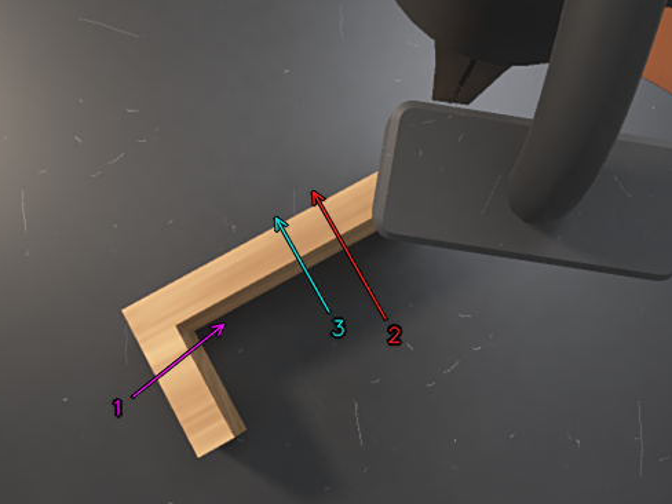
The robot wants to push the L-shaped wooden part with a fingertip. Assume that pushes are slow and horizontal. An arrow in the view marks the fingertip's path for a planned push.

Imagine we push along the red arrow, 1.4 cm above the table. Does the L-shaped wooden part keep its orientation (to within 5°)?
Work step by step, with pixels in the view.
The push goes from (385, 318) to (313, 192).
In the view, it goes mostly up.
The center of mass is at (268, 284).
The push's line passes right of the center of mass.
Pushing up, right of the center of mass, turns it counterclockwise.
Answer: No.
